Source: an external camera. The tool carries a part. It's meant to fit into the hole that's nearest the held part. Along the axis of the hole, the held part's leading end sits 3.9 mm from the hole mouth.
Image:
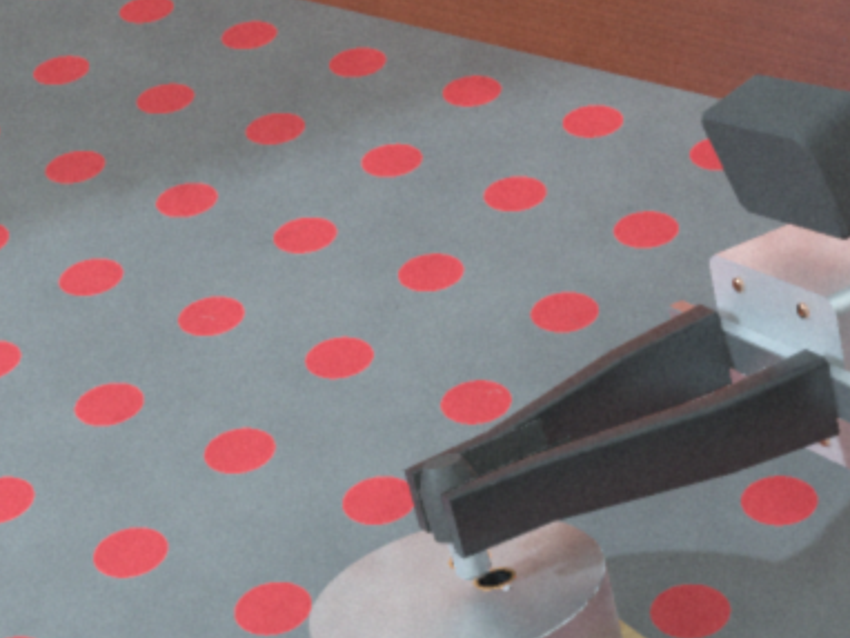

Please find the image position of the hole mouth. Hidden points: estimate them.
(494, 578)
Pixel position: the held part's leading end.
(475, 574)
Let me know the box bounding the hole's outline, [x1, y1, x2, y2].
[476, 569, 512, 588]
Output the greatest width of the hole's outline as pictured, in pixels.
37
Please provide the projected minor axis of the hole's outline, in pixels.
17
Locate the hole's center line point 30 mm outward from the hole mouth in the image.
(471, 487)
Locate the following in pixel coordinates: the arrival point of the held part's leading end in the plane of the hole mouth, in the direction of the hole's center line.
(478, 586)
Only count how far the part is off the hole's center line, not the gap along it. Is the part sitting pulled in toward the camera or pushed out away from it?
Pulled in toward the camera, 2.3 mm.
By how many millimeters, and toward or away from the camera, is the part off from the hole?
2.3 mm toward the camera.
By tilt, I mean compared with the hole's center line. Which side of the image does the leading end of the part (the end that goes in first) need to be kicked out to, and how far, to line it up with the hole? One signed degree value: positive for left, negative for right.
2°
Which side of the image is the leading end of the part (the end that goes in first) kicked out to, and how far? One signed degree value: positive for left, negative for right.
-2°
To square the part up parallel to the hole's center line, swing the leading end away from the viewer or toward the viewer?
away
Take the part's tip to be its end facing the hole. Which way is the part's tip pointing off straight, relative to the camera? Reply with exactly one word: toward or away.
toward
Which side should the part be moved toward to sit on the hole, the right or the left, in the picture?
right
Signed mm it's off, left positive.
5.0 mm
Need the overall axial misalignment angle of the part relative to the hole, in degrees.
7
